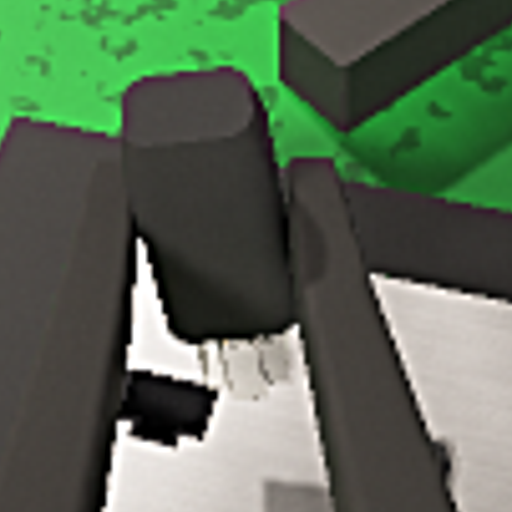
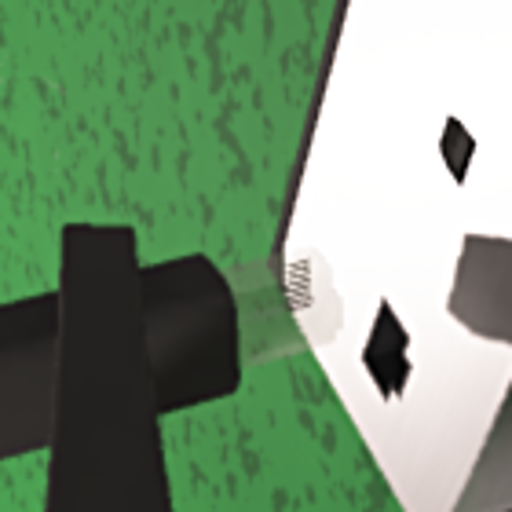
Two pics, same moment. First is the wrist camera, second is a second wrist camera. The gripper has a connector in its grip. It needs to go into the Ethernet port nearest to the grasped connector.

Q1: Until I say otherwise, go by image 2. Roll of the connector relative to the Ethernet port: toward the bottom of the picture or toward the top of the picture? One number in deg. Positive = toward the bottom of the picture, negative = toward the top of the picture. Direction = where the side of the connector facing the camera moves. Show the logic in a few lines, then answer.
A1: Across its tip, its midline runs from (324,255) to (326,329)
Matched to the Ethernet port, that would run from (330,263) to (320,321)
So it's rolled about 17° toward the top of the picture
Final answer: -17
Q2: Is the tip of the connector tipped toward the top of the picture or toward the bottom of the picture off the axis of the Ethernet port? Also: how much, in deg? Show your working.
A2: Tip at (325,292)
30 mm back along its center line: (111,352)
If it were straight, that would be at (113,334)
The difference has a component of 17.5 px toward the bottom of the picture
At about 7.96 px/mm, that's 17.5 / 7.96 = 2.2 mm
Its back end leans asin(2.2 / 30) = 4° that way, so its tip points toward the top of the picture
Final answer: Up, 4°
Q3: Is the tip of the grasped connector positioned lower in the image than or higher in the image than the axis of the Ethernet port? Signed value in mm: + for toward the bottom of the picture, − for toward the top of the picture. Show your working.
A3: Tip at (325,292), Ethernet port at (385,348)
Gap along the axis ≈ 11.6 mm
Pushed straight in, it lands at (401,277)
Its miss has a component of 66.1 px toward the top of the picture
Scale that way ≈ 7.3 px/mm
Offset = 66.1 / 7.3 = 9.1 mm
Final answer: -9.1
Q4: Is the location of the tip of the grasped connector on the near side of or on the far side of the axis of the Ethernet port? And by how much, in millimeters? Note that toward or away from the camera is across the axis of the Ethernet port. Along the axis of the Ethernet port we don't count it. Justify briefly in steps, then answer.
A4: Image 2: tip at (325,292), Ethernet port at (385,348)
Image 1: tip at (249,366), Ethernet port at (165,402)
Let g be the gap along the axis, d the offset away from image 2's camera, and s the offset downward in image 2
s ≈ -9.0 mm
In image 2 it looks 6.2 mm out along the axis: 0.88 g + 0.47 d + 0.01 s = 6.2
In image 1 it looks 12.0 mm across the axis (right is positive): -0.49 d - 0.87 s = 12.0
Solving: g = 11.7 mm, d = -8.5 mm
Final answer: Near side, 8.5 mm
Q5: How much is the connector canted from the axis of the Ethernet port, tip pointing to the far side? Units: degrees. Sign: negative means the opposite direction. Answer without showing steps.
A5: -5
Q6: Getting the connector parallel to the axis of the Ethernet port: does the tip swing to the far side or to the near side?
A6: Far side
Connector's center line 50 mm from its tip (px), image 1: (190,122)
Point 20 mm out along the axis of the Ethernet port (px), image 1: (156,324)
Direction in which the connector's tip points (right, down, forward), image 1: [0.18, 0.70, 0.70]
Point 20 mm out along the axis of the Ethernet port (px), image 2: (256,376)
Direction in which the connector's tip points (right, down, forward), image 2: [0.95, -0.24, 0.21]
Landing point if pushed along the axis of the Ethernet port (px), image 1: (251,411)
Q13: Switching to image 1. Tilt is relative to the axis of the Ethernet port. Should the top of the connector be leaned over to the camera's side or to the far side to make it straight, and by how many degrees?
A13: To the camera's side, 2 degrees.
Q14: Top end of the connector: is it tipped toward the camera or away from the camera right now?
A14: away
